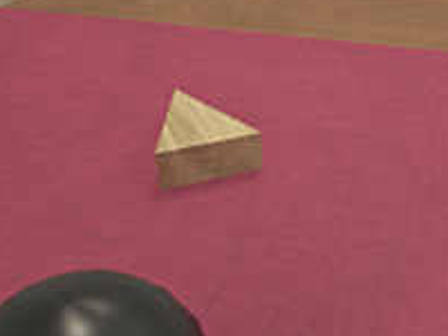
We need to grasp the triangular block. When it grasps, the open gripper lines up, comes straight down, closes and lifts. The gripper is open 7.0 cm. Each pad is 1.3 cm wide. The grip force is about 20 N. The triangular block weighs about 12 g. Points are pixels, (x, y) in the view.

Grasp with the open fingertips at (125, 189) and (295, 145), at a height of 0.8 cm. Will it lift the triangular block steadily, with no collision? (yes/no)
yes
